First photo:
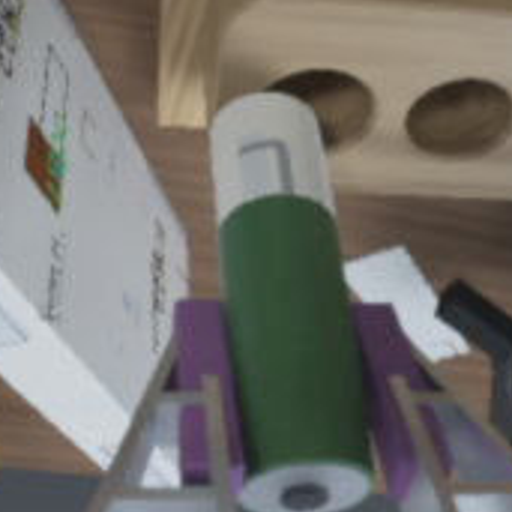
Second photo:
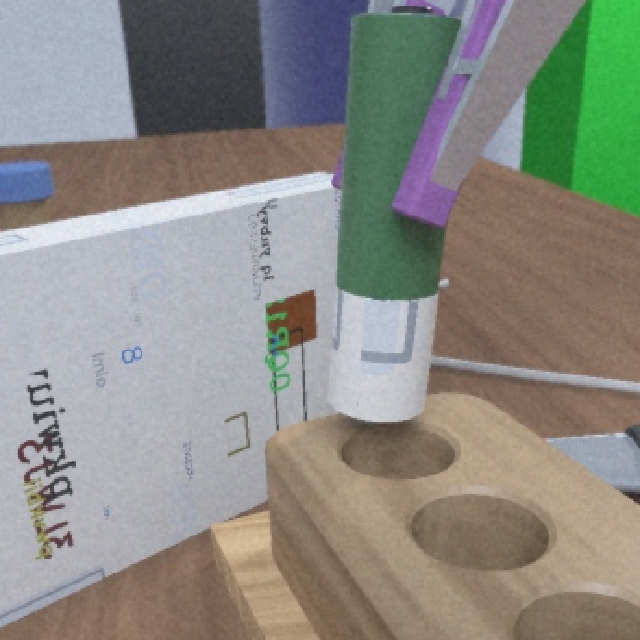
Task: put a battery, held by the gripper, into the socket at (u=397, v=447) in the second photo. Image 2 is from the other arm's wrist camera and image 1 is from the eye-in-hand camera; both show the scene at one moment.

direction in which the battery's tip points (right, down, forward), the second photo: [-0.04, 0.90, 0.43]
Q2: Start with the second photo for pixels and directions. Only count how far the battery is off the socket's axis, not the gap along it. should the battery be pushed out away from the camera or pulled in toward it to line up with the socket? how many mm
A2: pulled in toward the camera, 9 mm
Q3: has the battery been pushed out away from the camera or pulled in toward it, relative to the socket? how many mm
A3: pushed out away from the camera, 9 mm
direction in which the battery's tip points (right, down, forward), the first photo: [0.02, -0.83, 0.56]
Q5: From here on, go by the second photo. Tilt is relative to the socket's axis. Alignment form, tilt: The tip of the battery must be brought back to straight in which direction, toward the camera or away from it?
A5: The tip must be brought back 2° away from the camera.
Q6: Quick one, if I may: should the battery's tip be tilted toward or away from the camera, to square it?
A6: Away
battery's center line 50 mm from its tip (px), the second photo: (401, 121)
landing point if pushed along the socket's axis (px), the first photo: (261, 112)
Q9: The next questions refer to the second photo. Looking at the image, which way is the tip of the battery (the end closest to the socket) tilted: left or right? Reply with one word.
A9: left
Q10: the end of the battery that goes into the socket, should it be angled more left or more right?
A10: right
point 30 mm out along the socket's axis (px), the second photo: (400, 287)
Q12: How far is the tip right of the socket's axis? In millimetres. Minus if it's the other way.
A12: -4
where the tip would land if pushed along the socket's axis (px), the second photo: (376, 425)
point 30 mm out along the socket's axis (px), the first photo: (337, 258)
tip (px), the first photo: (264, 132)
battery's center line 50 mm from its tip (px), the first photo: (294, 389)
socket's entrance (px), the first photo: (315, 114)
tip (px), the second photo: (376, 403)
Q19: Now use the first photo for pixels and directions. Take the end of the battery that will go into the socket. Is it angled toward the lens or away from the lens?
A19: Away from the lens
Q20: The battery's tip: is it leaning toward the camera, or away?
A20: away
